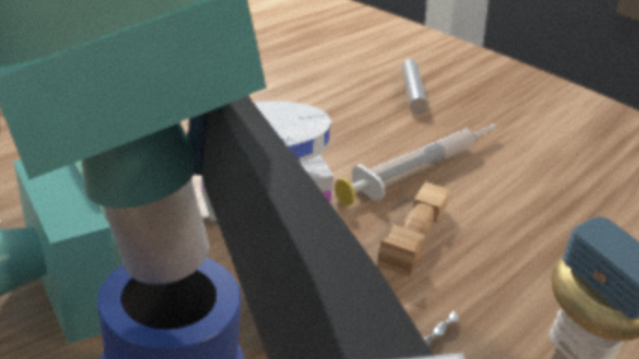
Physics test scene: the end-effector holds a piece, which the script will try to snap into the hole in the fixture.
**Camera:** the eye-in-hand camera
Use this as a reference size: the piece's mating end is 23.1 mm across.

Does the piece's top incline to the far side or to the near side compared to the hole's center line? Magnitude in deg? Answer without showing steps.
far side, 1°

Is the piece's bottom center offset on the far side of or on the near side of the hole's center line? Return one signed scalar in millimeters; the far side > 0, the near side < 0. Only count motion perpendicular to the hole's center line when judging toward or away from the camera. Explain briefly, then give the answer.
Bottom at x=167, y=256, hole at x=168, y=295
Gap along the axis ≈ 12.4 mm
Pushed straight in, it lands at x=168, y=290
Its miss has a component of 5.2 px to the far side
Scale that way ≈ 2.46 px/mm
Offset = 5.2 / 2.46 = 2.1 mm
Answer: 2.1

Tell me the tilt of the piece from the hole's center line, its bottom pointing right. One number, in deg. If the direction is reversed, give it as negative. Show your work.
Bottom at x=167, y=256
50 mm back along its center line: x=115, y=89
If it were straight, that would be at x=157, y=84
The difference has a component of 42.7 px left
At about 4.4 px/mm, that's 42.7 / 4.4 = 9.7 mm
Its top leans asin(9.7 / 50) = 11° that way, so its bottom points right
Answer: 11
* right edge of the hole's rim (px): x=216, y=292
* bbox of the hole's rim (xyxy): [120, 264, 217, 329]
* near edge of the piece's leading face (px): x=168, y=283
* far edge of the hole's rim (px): x=167, y=264
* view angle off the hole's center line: 47°
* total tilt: 11°
